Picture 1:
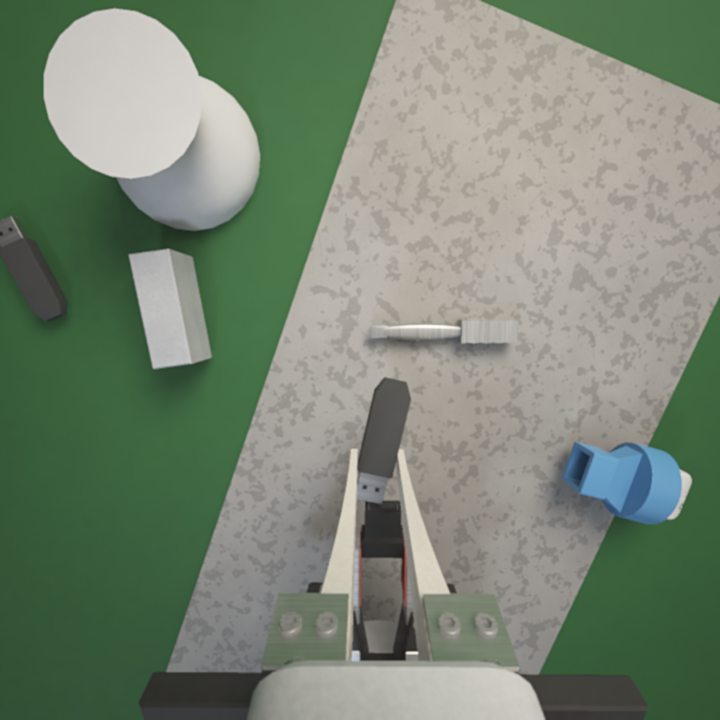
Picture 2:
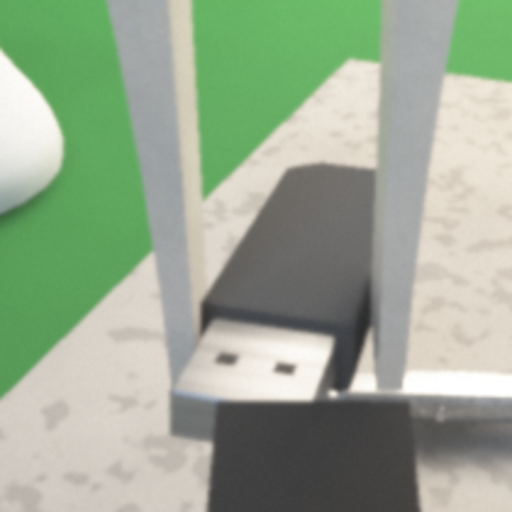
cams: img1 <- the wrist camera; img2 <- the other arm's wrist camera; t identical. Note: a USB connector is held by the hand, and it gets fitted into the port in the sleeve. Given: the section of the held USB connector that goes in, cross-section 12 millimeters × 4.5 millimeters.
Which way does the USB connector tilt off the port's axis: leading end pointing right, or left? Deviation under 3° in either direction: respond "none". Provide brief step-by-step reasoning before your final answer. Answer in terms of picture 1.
Leading end at x=367, y=499
50 mm back along its center line: x=394, y=384
If it were straight, that would be at x=367, y=390
The difference has a component of 27.1 px right
At about 2.54 px/mm, that's 27.1 / 2.54 = 10.7 mm
Its rear end leans asin(10.7 / 50) = 12° that way, so its leading end points left
Answer: left
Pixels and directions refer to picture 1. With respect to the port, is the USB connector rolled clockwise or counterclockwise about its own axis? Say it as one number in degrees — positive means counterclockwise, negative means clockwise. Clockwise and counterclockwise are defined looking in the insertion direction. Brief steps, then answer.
Across its leading end, its midline runs from x=353, y=496 to x=381, y=502
Matched to the port, that would run from x=353, y=496 to x=381, y=502
So it's rolled about 0°
Answer: 0
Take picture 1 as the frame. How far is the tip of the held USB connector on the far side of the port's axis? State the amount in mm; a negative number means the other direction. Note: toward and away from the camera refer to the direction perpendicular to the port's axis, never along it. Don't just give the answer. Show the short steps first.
Picture 1: leading end at x=367, y=499, port at x=382, y=506
Picture 2: leading end at x=236, y=426, port at x=313, y=430
Let g be the gap along the axis, d the offset away from picture 1's camera, and s the offset to the right in picture 1
s ≈ -6.4 mm
In picture 1 it looks 2.5 mm out along the axis: 0.77 g + 0.64 d + 0.02 s = 2.5
In picture 2 it looks 0.3 mm out along the axis: 0.77 g - 0.64 d + 0.02 s = 0.3
Solving: g = 2.0 mm, d = 1.7 mm
Answer: 1.7
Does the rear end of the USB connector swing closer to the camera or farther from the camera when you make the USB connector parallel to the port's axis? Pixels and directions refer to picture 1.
closer
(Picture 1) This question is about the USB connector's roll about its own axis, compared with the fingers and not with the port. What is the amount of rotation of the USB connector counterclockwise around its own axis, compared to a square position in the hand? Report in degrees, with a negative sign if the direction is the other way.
2
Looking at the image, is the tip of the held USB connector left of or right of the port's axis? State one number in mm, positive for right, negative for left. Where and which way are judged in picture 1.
-6.4
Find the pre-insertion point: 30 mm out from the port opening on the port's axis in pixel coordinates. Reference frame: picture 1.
x=383, y=443
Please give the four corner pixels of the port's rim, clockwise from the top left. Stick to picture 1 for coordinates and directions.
x=367, y=501, x=397, y=502, x=398, y=510, x=367, y=510
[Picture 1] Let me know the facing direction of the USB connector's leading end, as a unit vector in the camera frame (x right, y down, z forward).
[-0.22, 0.97, 0.08]
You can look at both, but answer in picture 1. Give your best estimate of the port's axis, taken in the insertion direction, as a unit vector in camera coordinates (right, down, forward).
[0.00, 0.94, 0.33]
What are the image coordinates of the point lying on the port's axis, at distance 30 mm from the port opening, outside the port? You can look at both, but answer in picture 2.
x=312, y=193
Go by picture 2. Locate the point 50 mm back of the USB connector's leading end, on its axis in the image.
x=348, y=188
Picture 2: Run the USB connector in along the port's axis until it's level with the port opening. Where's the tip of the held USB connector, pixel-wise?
x=235, y=445
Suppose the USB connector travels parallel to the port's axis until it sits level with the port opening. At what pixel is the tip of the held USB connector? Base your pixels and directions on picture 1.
x=367, y=502
